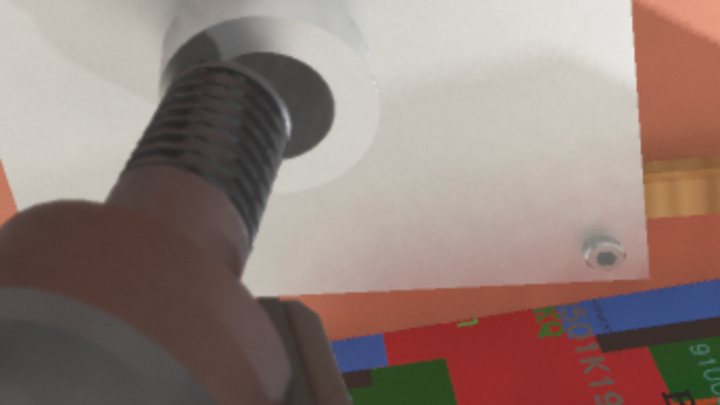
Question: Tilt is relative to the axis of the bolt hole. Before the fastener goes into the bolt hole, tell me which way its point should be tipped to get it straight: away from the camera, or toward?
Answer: Toward

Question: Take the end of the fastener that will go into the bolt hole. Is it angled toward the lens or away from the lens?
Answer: Away from the lens

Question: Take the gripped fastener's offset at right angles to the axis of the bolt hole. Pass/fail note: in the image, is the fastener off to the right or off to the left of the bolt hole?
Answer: Off to the left

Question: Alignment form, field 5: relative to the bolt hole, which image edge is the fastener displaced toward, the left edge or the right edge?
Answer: Left edge

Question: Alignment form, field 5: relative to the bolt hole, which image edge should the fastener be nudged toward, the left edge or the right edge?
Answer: Right edge

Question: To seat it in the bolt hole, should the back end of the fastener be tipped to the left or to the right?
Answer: right

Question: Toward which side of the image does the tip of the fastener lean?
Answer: Right

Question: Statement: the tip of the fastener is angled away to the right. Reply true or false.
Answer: true

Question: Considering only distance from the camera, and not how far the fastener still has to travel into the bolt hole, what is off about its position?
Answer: It is too close to the camera

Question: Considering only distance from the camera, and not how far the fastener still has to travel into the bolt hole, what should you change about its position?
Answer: Move it farther from the camera
